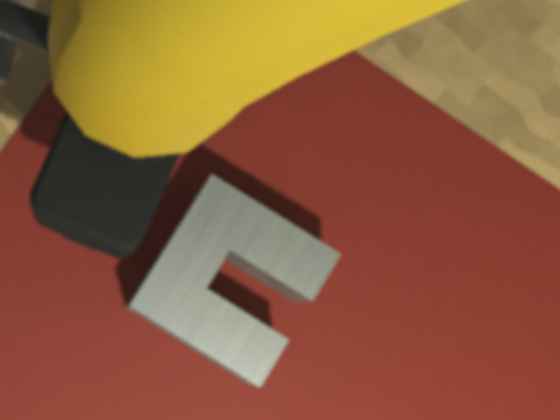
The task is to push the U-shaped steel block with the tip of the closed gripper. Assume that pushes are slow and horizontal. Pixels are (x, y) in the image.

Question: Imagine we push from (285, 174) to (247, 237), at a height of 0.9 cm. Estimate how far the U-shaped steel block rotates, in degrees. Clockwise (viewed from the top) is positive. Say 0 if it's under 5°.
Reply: 0
